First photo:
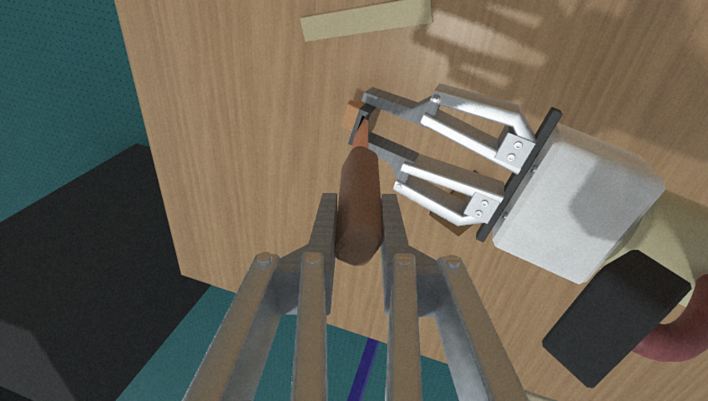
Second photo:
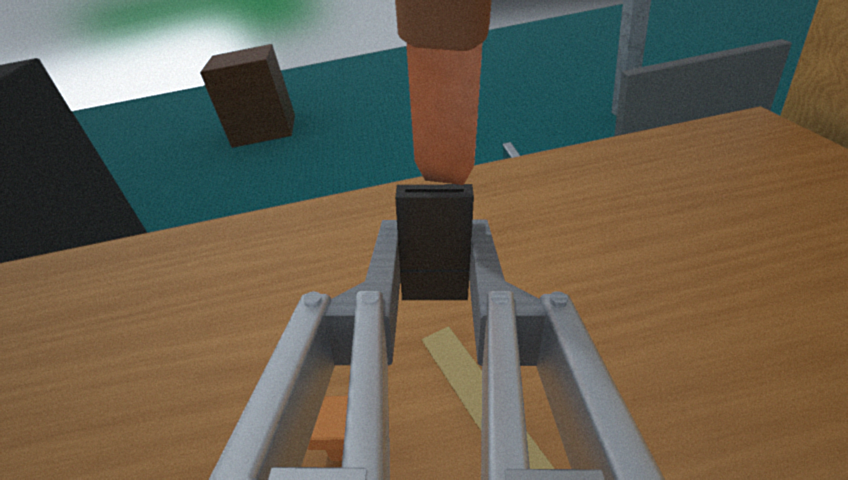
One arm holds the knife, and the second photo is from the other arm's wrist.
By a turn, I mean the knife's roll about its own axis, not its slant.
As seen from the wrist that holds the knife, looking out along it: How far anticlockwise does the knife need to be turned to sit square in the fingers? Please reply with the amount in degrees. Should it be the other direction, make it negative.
27
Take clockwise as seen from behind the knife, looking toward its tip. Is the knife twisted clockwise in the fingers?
Yes
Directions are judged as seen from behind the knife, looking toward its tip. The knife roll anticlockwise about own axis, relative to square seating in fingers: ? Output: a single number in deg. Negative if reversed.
-27
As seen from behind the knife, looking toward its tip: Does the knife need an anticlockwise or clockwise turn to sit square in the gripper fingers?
Anticlockwise
